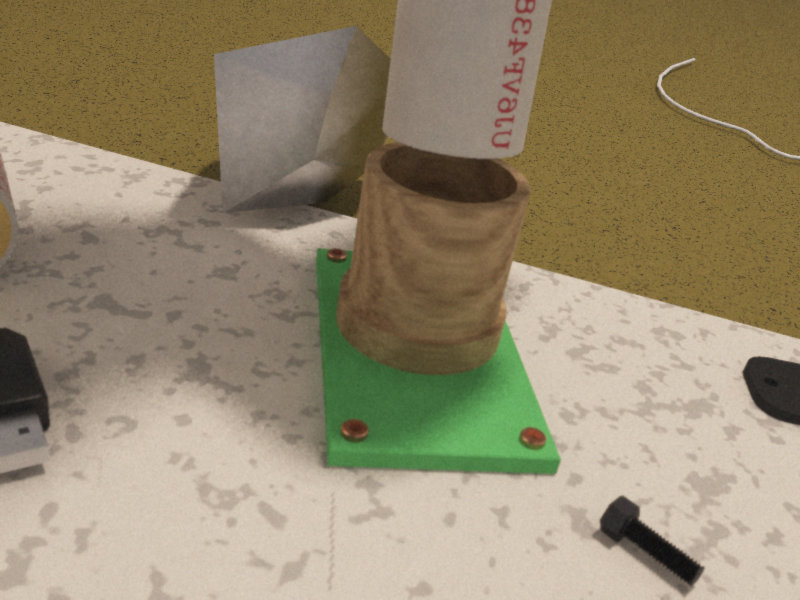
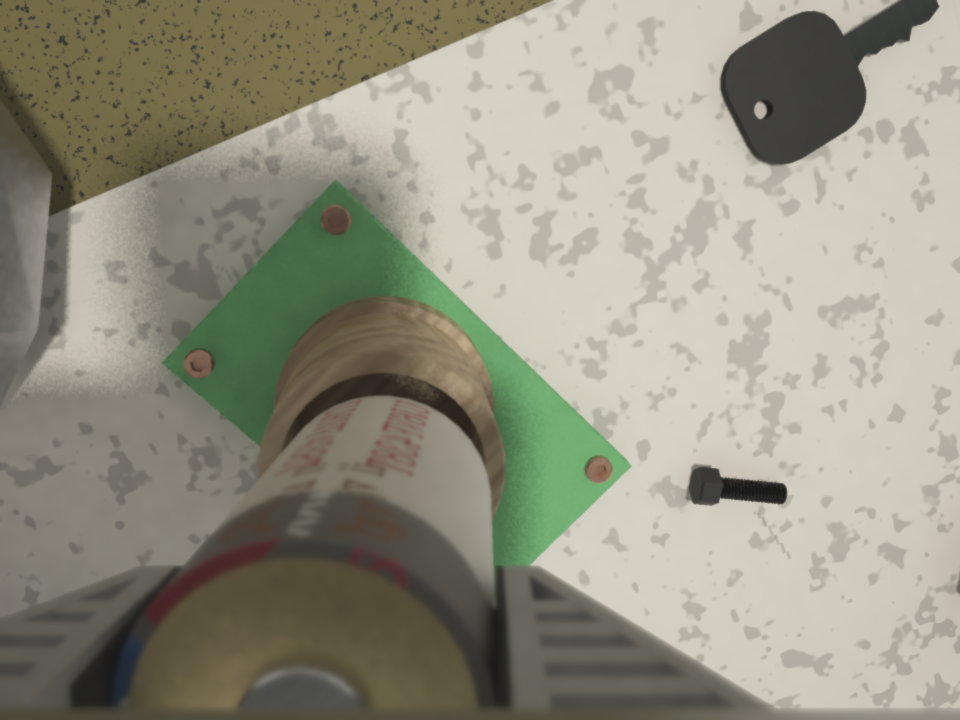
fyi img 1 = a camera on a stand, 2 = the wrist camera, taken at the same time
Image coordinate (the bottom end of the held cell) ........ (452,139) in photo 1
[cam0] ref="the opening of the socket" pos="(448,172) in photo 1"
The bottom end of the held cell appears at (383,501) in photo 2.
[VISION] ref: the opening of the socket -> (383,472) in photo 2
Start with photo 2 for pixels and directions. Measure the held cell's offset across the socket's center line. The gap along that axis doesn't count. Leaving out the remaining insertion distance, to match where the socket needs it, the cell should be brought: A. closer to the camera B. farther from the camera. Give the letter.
A

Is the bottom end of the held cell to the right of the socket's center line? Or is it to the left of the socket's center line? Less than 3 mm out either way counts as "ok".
ok

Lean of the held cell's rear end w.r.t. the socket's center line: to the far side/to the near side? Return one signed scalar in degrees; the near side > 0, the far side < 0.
4

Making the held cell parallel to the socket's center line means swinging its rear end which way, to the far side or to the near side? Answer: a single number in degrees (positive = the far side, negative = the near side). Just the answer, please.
4
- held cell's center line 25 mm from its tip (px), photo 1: (469,27)
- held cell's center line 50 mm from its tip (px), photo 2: (326,662)
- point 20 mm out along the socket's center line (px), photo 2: (381,522)
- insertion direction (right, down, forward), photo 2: [-0.10, -0.22, 0.97]
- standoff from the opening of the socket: 9 mm
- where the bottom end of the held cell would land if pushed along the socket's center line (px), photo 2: (383,480)
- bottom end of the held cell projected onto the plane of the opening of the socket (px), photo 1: (445,173)

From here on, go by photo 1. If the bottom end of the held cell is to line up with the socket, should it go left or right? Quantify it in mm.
right, 1 mm

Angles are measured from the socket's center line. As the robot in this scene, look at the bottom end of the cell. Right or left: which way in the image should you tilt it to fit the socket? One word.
left

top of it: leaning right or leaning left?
left

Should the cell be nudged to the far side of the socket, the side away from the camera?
Yes

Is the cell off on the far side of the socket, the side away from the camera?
No
